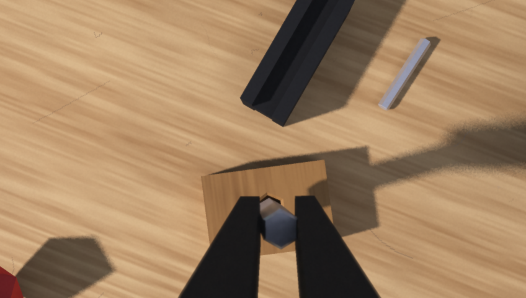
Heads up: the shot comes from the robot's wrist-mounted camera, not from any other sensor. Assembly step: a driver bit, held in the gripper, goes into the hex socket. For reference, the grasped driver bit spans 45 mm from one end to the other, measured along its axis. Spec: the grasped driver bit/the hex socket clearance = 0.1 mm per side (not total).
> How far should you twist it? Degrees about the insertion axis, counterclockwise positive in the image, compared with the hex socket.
+7

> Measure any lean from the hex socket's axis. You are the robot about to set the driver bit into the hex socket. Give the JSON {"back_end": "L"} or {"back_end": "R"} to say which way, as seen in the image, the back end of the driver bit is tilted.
{"back_end": "R"}

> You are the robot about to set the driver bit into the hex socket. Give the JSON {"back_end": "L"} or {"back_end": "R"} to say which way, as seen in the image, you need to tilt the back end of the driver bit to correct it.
{"back_end": "L"}
